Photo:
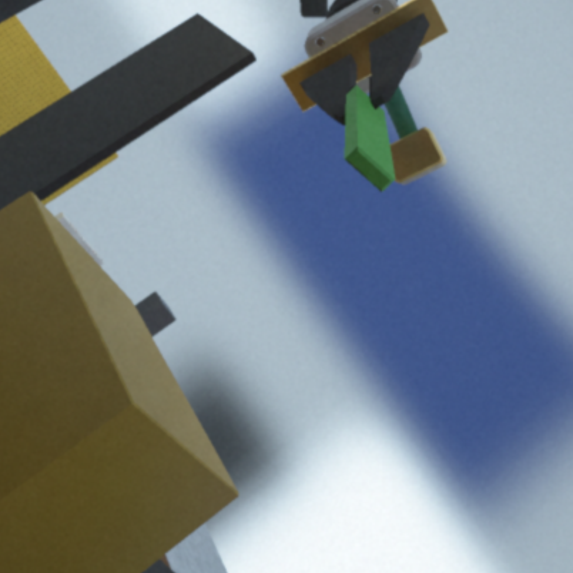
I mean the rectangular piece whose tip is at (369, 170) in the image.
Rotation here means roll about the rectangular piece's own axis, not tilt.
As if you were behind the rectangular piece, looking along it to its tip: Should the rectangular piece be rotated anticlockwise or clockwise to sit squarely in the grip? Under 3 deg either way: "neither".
anticlockwise

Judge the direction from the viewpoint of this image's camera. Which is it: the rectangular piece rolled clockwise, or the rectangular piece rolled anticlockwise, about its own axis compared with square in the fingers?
anticlockwise
